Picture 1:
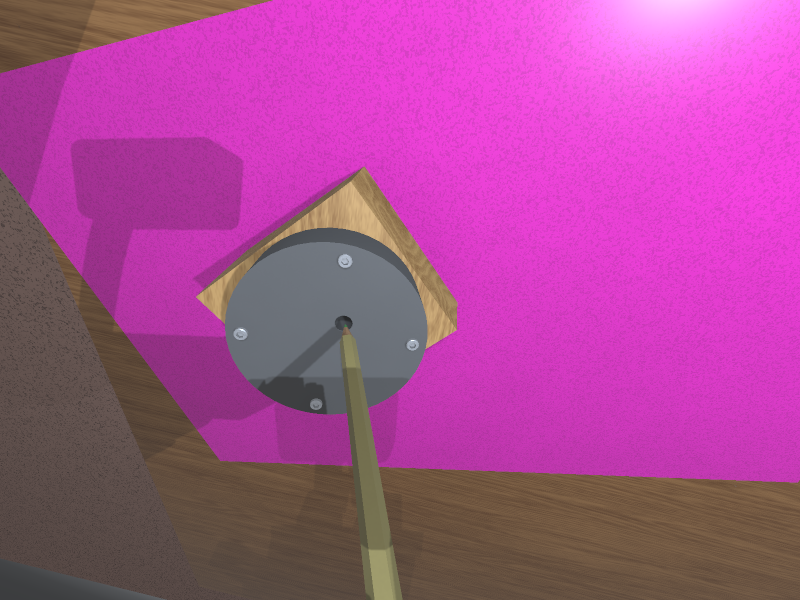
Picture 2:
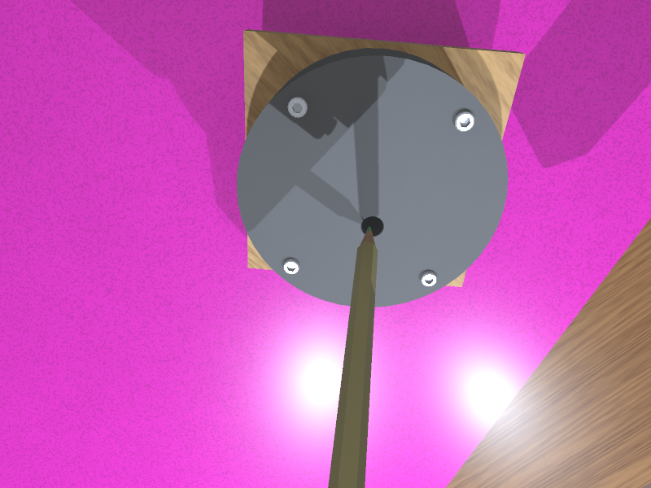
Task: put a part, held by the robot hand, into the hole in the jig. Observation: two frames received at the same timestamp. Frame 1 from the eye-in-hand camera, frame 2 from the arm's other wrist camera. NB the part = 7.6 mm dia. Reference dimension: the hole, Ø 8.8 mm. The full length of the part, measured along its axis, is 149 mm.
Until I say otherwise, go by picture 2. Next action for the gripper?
Tilt the part's back end 5° right and 5° toward the camera, pivoting on its leading end. Move the part 1 mm right. Then push it straight in.
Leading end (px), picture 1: (345,325)
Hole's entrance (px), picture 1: (343,323)
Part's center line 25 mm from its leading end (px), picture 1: (349,351)
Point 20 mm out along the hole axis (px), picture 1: (341,344)
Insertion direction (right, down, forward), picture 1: [-0.09, -0.43, 0.90]
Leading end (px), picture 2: (369,227)
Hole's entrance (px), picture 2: (372,226)
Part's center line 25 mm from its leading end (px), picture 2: (366,264)
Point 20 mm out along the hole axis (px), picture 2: (374,251)
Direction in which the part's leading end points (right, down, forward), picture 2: [0.13, -0.56, 0.82]
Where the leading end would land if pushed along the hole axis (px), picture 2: (369,227)
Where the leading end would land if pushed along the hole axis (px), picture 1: (345,324)
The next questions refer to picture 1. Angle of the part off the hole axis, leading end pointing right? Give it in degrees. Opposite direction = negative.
-7
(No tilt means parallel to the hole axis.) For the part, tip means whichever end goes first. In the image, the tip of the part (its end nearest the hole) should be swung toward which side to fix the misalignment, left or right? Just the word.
right
